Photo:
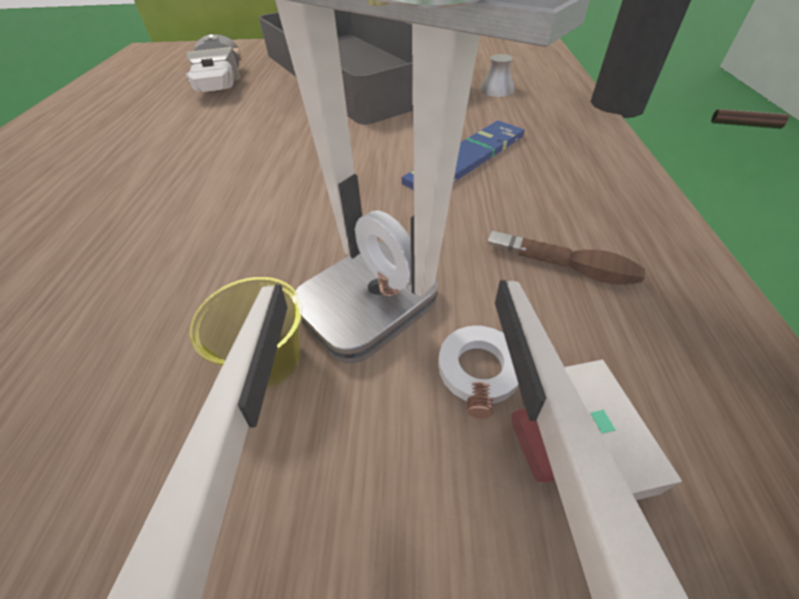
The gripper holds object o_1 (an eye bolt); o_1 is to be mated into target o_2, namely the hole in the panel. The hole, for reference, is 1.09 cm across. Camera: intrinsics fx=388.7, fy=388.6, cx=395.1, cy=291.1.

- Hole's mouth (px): [378, 286]
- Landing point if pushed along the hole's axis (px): [390, 292]
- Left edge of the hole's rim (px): [367, 287]
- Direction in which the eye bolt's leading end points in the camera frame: [0.07, 0.70, 0.71]
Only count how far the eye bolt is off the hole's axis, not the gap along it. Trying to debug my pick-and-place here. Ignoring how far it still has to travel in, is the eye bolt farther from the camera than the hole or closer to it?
Closer
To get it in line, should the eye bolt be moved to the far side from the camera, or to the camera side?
To the far side from the camera, 5 mm.
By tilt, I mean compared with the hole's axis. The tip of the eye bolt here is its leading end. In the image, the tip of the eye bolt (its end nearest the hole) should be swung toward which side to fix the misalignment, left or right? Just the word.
left
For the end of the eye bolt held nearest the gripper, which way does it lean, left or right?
left
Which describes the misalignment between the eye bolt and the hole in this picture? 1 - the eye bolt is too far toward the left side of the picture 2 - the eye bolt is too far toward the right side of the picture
2
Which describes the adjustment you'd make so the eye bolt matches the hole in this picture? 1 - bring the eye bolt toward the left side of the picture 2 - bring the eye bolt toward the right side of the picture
1
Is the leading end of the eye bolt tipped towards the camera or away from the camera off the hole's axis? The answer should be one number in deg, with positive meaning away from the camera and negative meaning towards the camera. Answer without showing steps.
-3
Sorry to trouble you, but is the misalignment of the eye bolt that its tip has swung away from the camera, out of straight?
No
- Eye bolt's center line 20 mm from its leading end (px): [386, 255]
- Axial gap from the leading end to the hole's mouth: 3 mm
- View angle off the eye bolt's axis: 46°
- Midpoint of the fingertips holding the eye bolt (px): [387, 269]
